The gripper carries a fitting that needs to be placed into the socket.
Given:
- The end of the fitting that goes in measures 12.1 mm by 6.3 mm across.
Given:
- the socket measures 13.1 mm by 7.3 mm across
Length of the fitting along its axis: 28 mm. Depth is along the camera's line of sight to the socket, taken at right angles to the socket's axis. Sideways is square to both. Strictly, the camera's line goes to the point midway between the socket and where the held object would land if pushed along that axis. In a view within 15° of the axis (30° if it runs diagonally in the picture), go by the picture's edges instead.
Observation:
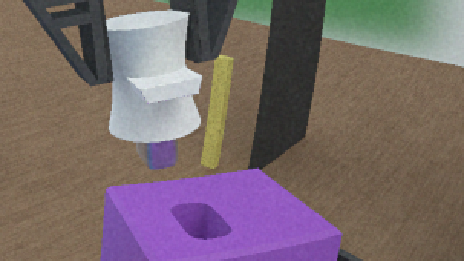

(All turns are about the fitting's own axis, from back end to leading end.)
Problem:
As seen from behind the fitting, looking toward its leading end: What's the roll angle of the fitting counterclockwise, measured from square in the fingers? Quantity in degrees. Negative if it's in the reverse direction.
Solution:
-4

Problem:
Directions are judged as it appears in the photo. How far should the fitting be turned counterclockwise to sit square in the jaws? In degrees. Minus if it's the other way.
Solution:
4
